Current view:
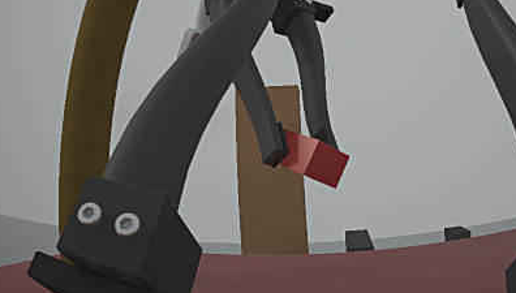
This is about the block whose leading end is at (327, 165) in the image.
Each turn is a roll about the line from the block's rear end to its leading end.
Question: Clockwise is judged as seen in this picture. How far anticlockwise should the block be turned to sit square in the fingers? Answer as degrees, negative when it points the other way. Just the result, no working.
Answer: 18
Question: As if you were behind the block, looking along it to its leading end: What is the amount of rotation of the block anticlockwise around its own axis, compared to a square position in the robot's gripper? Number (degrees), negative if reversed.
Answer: 18
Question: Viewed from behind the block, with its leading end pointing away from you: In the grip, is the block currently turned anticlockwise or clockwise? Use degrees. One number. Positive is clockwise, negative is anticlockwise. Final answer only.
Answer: -18
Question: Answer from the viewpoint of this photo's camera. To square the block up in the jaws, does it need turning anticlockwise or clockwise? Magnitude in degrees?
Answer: 18 deg anticlockwise
